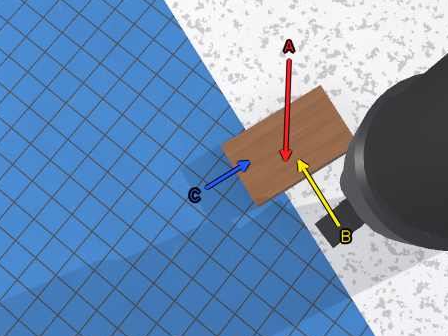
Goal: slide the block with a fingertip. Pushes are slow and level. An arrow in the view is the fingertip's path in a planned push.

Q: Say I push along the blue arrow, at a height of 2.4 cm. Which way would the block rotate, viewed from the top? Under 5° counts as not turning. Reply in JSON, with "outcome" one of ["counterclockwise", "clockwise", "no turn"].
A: {"outcome": "no turn"}
